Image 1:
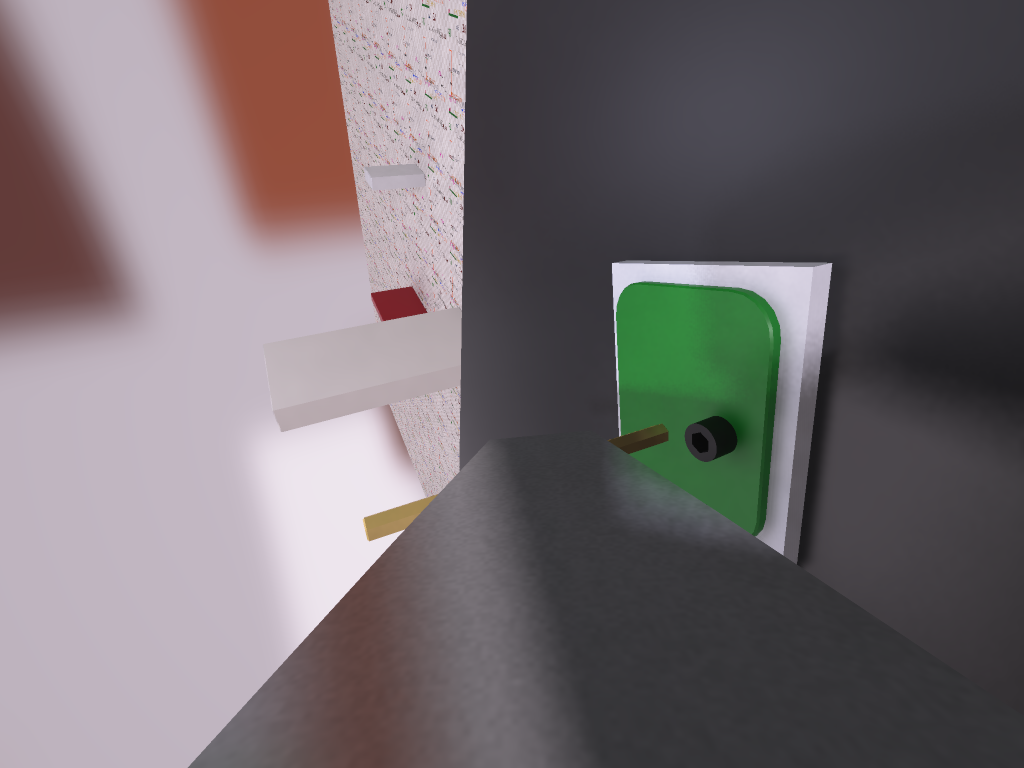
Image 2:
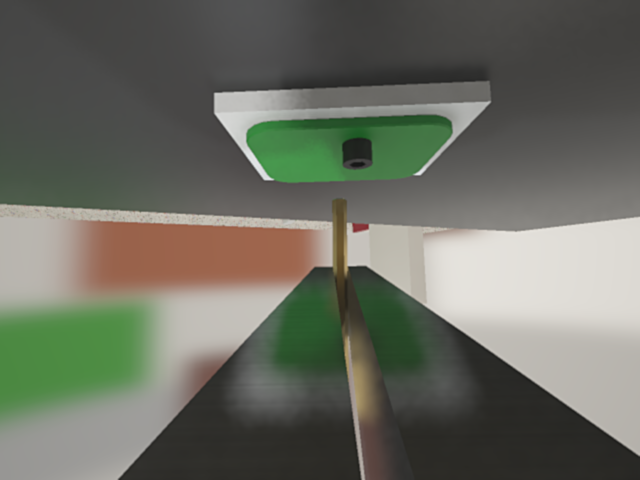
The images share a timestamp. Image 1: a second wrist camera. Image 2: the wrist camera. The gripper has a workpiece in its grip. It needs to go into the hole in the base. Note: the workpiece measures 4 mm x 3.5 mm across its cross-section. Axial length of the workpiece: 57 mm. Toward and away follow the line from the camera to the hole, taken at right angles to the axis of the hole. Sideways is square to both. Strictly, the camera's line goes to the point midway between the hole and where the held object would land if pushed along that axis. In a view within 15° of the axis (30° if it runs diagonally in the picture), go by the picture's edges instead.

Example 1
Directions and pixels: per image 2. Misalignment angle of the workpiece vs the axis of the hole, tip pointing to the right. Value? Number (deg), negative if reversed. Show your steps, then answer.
Tip at [339, 199]
30 mm back along its center line: [340, 310]
If it were straight, that would be at [342, 311]
The difference has a component of 2.3 px to the left
At about 3.77 px/mm, that's 2.3 / 3.77 = 0.6 mm
Its rear end leans asin(0.6 / 30) = 1° that way, so its tip points to the right
=> 1
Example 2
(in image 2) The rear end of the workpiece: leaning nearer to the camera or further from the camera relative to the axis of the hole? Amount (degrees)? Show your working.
Tip at [339, 199]
30 mm back along its center line: [340, 310]
If it were straight, that would be at [342, 311]
The difference has a component of 0.6 px further from the camera
At about 0.58 px/mm, that's 0.6 / 0.58 = 1.0 mm
Its rear end leans asin(1.0 / 30) = 2° that way, so its tip points nearer to the camera
=> further, 2 degrees
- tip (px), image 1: [663, 432]
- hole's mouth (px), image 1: [700, 442]
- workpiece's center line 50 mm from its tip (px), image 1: [408, 515]
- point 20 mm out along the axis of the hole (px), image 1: [622, 473]
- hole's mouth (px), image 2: [357, 164]
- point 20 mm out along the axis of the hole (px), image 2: [360, 236]
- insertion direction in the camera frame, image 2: [-0.02, -0.99, 0.10]
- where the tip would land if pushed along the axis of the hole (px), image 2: [338, 165]
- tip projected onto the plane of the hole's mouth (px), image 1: [699, 418]
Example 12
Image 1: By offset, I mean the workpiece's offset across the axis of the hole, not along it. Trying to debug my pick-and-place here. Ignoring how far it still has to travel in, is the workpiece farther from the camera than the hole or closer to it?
Closer
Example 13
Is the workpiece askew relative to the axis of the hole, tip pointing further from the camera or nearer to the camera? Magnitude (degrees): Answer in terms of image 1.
nearer, 1 degree
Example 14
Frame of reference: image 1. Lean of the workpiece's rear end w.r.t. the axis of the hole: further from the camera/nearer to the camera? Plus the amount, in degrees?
further, 1 degree
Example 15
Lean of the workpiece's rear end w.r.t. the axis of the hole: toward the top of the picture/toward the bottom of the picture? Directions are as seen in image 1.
up
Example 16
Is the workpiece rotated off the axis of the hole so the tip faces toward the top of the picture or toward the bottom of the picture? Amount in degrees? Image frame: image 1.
down, 2 degrees
